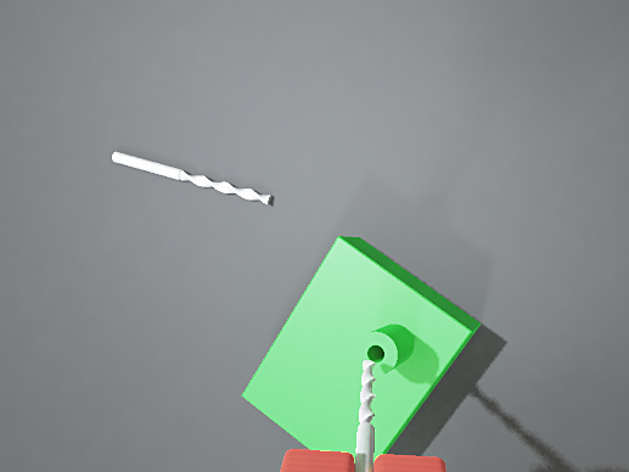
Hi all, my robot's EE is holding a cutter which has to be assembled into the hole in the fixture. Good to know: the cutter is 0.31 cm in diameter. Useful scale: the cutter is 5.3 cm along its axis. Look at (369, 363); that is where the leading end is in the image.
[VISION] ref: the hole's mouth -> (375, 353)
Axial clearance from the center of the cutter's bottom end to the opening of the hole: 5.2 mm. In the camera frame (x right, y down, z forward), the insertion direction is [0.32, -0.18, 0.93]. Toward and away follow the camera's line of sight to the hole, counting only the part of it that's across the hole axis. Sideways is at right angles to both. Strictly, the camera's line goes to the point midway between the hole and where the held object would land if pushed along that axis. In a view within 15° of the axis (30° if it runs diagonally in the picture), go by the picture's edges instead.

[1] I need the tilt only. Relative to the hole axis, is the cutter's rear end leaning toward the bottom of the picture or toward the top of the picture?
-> down
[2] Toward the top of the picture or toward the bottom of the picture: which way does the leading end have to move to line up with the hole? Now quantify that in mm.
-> up, 1.2 mm
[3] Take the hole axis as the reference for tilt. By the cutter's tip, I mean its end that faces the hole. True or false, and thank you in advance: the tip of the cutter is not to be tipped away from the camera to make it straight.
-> True
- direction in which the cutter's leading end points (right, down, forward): [0.05, -0.42, 0.91]
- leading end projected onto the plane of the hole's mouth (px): (376, 359)
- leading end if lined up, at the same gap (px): (369, 357)
